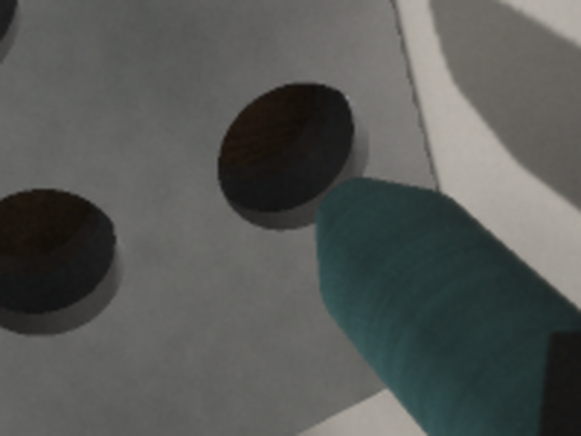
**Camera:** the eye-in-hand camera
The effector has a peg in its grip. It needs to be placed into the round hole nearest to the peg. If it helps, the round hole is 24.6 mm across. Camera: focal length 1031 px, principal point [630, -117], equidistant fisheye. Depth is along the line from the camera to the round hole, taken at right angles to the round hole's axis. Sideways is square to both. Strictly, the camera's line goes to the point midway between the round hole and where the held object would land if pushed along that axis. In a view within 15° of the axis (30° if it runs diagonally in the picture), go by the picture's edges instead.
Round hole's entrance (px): [295, 158]
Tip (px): [354, 215]
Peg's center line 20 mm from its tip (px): [428, 295]
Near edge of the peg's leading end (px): [331, 189]
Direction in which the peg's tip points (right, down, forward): [-0.62, -0.22, 0.75]
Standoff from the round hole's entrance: 22 mm
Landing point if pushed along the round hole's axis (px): [292, 144]
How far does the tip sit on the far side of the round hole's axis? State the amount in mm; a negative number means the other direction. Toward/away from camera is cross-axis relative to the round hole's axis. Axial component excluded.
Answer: -2
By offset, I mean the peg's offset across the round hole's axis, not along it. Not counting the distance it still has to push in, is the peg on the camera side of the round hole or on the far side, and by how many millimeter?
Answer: On the camera side, 2 mm.
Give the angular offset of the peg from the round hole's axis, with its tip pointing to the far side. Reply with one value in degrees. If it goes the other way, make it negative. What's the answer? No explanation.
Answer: 0
